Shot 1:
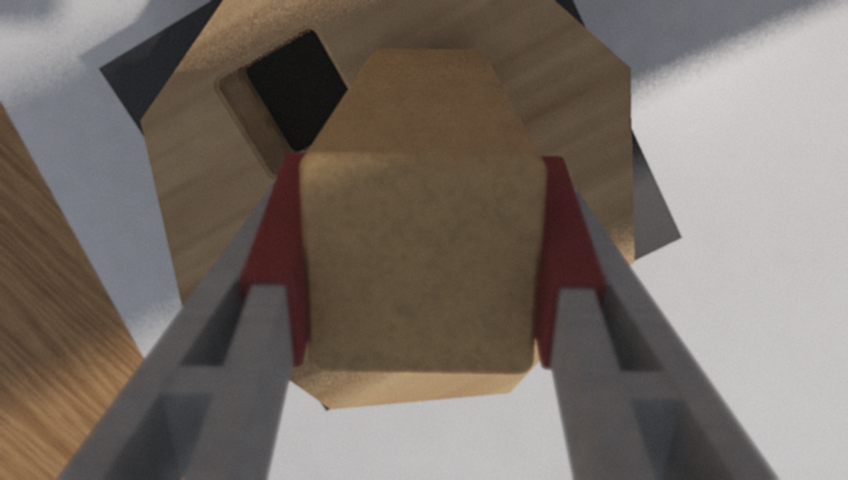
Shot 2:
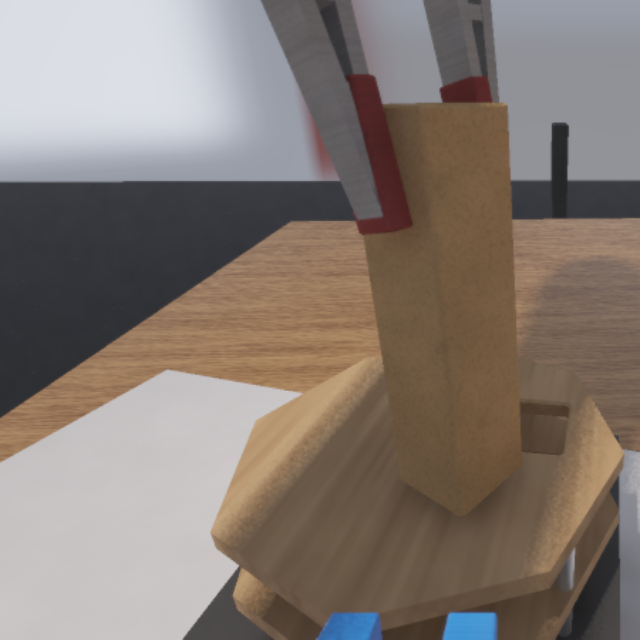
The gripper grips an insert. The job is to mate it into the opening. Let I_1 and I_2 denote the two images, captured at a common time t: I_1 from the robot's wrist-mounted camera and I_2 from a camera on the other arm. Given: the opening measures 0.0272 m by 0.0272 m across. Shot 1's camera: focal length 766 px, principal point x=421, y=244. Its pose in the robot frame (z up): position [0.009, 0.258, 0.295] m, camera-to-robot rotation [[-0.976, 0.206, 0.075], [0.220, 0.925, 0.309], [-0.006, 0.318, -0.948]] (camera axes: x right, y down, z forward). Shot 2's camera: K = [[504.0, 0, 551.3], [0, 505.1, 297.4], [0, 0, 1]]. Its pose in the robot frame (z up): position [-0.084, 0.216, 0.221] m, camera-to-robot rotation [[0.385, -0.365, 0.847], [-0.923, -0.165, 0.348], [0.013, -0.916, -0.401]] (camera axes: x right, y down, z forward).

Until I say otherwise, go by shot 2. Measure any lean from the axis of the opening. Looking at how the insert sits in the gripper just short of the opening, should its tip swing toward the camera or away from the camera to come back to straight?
Its tip should swing 2° away from the camera.

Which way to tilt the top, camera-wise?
Toward the camera.

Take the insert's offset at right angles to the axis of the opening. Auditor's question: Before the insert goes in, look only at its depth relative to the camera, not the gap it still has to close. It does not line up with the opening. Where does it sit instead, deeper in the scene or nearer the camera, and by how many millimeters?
Nearer the camera, 24 mm
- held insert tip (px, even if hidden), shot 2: x=462, y=471
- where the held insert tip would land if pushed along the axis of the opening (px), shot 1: x=428, y=103
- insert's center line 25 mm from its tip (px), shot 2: x=455, y=400
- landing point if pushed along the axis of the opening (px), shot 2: x=462, y=479
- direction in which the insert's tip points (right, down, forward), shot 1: [0.02, -0.35, 0.94]
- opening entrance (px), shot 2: x=528, y=423
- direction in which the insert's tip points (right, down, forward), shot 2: [0.01, 0.93, 0.38]

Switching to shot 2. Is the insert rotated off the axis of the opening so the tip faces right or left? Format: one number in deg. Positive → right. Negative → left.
1
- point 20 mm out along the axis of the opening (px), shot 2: x=528, y=374
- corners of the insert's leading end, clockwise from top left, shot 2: x=401, y=478, x=462, y=435, x=521, y=465, x=462, y=517

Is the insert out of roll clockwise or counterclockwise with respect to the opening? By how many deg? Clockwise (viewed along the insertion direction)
29° clockwise
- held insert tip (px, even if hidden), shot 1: x=428, y=105

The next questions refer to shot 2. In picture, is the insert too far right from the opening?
No

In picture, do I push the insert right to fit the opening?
Yes
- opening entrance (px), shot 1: x=292, y=105
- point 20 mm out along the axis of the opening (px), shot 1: x=277, y=118
